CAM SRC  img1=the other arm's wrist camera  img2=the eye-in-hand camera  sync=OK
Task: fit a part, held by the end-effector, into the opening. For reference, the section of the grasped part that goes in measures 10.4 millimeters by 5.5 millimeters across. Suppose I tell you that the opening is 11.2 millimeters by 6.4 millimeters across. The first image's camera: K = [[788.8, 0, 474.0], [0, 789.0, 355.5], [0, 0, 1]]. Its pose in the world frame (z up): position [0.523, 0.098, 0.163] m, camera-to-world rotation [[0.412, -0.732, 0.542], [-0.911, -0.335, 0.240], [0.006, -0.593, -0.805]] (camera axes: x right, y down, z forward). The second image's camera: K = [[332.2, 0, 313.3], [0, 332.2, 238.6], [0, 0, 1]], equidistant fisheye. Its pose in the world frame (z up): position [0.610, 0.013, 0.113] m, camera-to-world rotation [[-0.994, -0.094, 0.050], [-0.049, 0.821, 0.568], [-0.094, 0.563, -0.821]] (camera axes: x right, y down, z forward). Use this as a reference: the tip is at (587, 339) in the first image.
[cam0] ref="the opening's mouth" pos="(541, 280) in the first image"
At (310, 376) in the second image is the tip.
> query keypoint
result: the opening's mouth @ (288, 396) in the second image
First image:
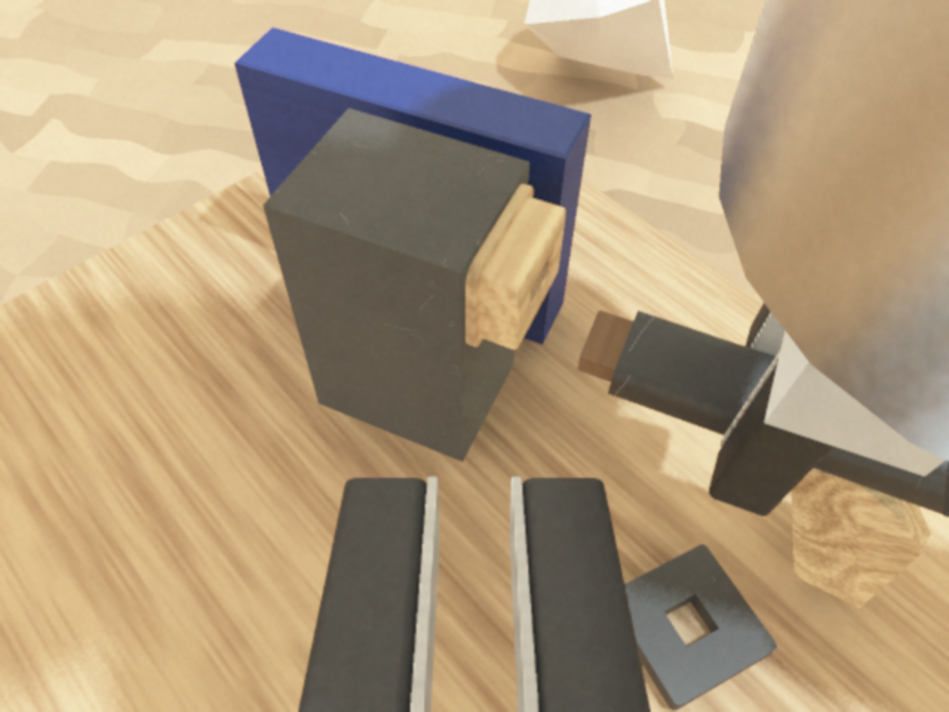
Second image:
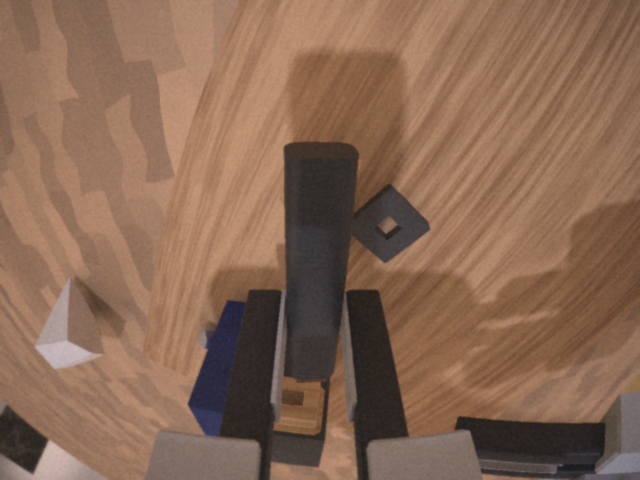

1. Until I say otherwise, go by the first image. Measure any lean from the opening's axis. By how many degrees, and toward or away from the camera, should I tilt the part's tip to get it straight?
2 degrees, away from the camera.
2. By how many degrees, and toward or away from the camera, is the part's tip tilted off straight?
2 degrees, toward the camera.
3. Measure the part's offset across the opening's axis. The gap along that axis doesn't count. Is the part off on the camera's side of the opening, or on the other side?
the camera's side
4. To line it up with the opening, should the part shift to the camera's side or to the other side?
the other side
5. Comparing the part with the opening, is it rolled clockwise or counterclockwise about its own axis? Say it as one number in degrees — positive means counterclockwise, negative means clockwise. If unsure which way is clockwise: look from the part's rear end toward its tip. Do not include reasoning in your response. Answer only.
11
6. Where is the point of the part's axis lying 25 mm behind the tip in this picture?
(722, 386)
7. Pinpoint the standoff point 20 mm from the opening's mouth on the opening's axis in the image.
(643, 314)
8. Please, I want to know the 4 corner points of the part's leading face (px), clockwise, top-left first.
(598, 310), (595, 324), (577, 368), (579, 356)
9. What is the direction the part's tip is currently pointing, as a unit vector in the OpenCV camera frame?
[-0.92, -0.34, 0.21]
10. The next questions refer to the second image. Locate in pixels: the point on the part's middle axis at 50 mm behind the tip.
(315, 265)
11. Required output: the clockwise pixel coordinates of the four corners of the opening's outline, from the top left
(275, 387), (304, 391), (302, 405), (272, 401)
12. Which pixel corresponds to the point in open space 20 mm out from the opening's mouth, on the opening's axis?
(288, 368)
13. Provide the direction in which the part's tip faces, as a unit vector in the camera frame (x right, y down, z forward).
[-0.03, 0.84, 0.55]
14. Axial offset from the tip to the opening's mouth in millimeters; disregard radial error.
12.3 mm
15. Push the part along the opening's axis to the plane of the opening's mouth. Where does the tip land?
(309, 392)
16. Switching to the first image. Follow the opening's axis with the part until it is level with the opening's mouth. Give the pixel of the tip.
(525, 318)
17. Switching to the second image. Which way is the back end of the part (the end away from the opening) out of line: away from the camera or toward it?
Away from the camera
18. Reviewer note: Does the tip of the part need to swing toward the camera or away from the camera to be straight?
The tip needs to swing 2° away from the camera.
